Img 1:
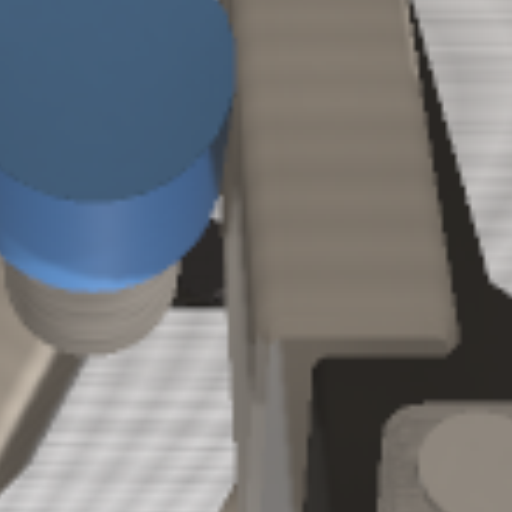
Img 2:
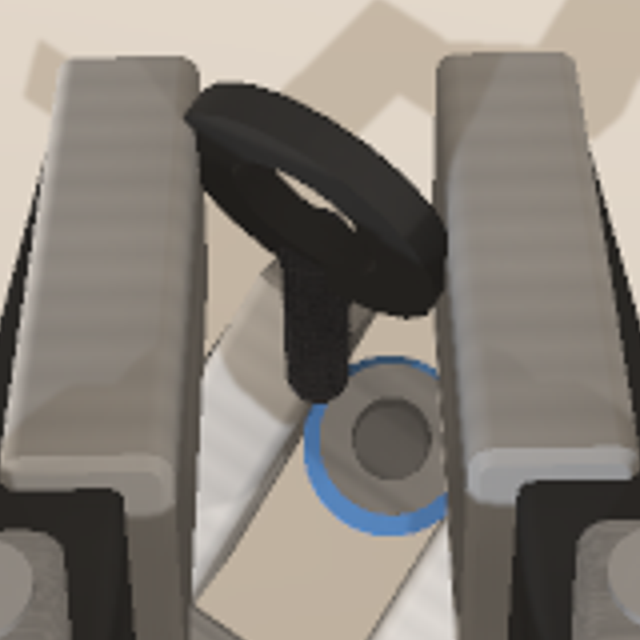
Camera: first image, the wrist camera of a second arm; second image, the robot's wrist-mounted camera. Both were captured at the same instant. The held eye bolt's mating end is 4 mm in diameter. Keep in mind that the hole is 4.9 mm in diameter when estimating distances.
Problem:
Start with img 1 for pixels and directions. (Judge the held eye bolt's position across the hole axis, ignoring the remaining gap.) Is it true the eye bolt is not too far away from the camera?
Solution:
No
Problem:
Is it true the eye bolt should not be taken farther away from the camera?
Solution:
Yes
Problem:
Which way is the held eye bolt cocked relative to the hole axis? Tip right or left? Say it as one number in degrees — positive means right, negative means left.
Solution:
-6
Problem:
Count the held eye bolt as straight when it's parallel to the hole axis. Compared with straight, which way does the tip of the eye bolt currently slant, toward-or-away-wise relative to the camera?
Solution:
Toward the camera
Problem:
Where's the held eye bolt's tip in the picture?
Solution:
(205, 256)
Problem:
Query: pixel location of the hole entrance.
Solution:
(90, 267)
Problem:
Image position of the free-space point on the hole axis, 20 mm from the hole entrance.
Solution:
(89, 371)
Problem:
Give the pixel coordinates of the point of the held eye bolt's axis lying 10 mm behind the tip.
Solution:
(220, 267)
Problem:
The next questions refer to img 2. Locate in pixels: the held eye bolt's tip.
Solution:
(317, 373)
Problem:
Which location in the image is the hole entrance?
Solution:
(391, 438)
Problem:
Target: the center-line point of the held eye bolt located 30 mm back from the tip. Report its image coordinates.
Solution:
(315, 176)
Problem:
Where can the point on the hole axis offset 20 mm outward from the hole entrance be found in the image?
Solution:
(394, 428)
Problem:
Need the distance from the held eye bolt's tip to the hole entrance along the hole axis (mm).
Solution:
1 mm
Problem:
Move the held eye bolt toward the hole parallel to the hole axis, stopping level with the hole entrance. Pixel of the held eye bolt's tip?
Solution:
(318, 374)
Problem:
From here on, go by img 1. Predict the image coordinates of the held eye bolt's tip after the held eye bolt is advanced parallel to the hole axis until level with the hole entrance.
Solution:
(205, 253)
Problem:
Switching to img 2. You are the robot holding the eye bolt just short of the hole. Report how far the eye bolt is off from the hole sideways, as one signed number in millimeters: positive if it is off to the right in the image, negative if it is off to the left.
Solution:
-5 mm
